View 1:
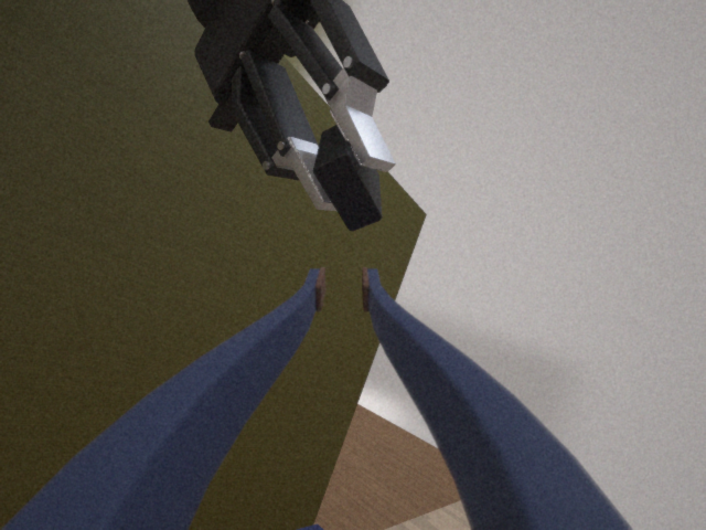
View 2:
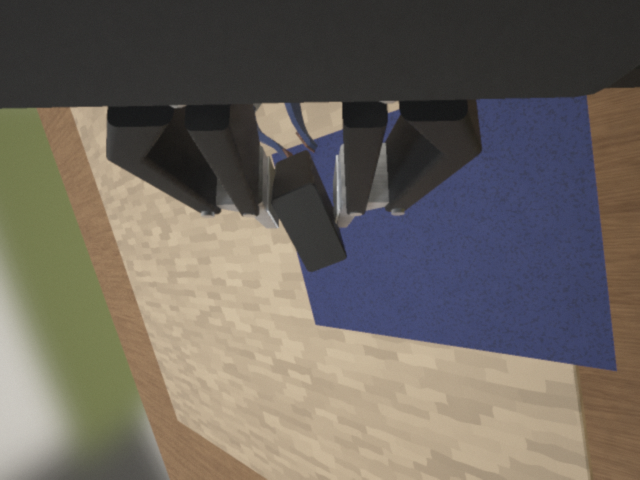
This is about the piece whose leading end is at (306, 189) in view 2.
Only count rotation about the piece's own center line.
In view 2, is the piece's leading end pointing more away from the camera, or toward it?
away
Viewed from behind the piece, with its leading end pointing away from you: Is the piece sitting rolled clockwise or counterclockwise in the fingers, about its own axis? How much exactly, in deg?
22° counterclockwise
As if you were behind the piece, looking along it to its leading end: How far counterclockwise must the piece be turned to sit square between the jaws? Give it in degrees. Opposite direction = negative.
-22
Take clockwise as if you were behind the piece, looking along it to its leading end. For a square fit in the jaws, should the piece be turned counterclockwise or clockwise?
clockwise
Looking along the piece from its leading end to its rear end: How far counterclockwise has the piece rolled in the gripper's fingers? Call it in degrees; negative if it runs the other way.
-22
